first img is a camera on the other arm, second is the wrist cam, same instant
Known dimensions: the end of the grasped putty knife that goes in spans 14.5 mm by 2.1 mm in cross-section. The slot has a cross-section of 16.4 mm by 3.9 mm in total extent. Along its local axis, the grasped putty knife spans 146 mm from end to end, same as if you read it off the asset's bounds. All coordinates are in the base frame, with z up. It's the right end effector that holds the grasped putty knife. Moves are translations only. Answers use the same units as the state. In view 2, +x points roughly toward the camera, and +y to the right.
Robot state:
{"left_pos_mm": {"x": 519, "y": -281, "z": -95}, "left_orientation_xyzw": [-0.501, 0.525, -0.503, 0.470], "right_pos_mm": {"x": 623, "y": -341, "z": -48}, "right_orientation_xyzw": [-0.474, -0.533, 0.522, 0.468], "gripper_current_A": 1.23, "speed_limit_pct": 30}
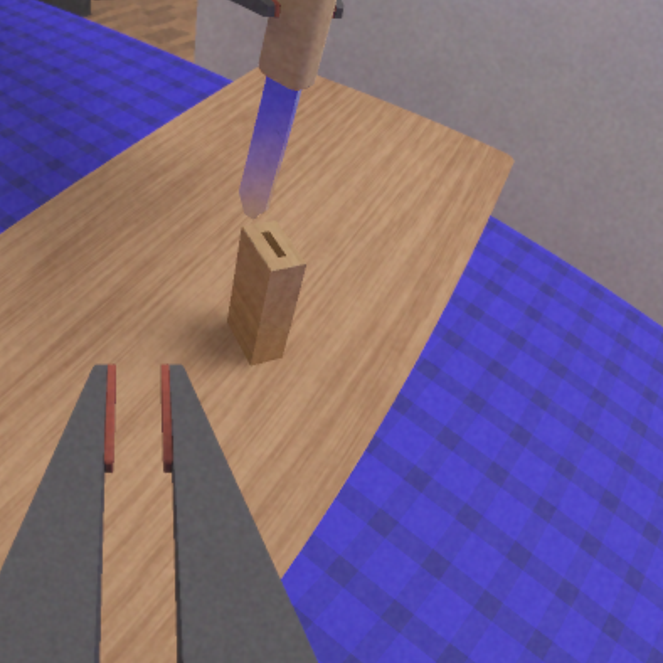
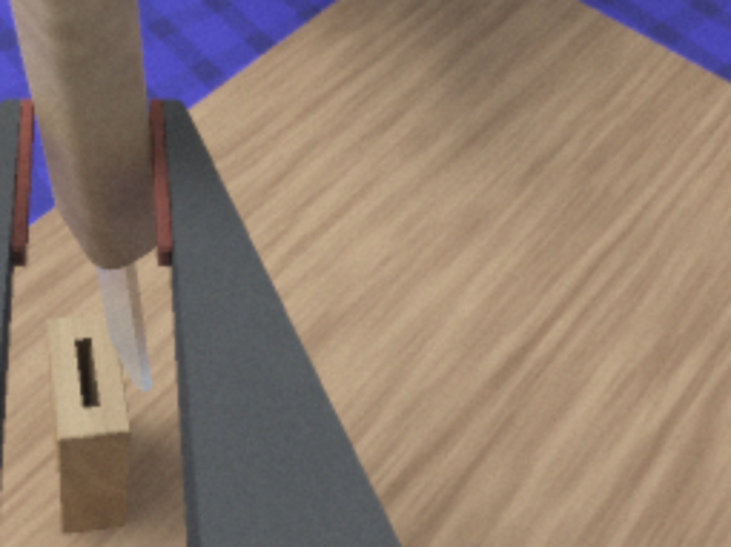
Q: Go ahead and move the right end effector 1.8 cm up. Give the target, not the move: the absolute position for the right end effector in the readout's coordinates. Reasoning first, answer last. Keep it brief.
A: Now at {"x": 623, "y": -341, "z": -48}
Move by {"x": 0, "y": 0, "z": 18}
x: 623 + 0 = 623
y: -341 + 0 = -341
z: -48 + 18 = -30
So: {"x": 623, "y": -341, "z": -30}
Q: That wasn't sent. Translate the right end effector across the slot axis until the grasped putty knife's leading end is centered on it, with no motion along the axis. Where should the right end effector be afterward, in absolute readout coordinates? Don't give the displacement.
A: {"x": 618, "y": -352, "z": -48}
